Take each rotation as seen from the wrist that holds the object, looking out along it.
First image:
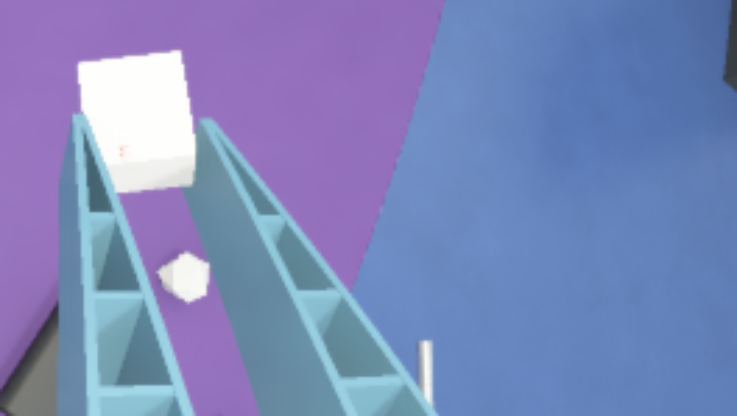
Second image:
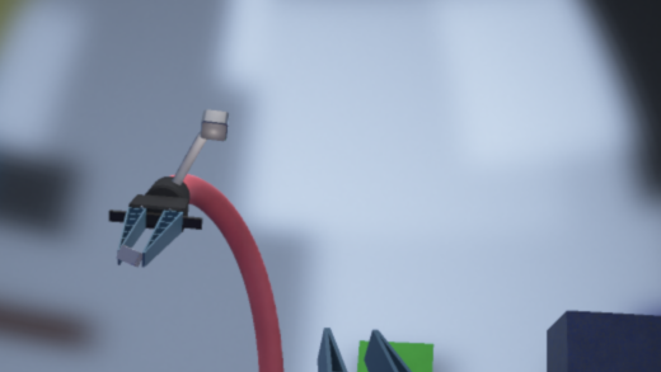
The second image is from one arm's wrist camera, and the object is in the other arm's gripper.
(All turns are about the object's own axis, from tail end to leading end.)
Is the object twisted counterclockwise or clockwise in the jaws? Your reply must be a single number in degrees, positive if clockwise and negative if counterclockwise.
-18
